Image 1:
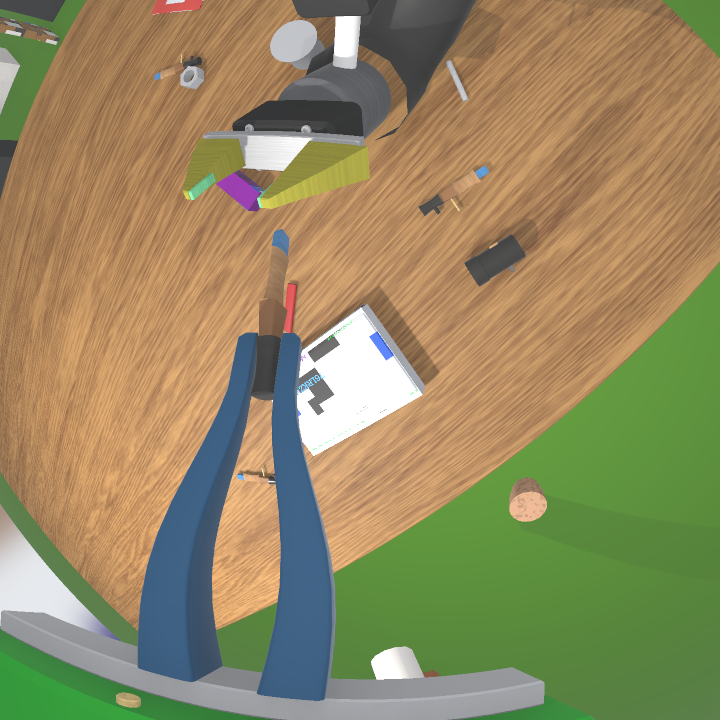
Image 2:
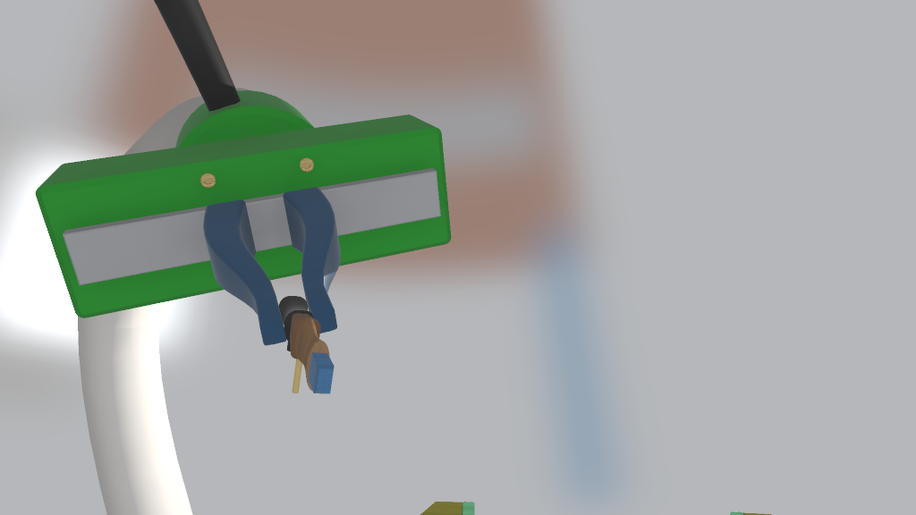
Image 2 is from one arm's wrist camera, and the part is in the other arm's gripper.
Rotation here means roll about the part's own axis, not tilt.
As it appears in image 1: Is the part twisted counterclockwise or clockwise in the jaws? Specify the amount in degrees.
counterclockwise, 18°
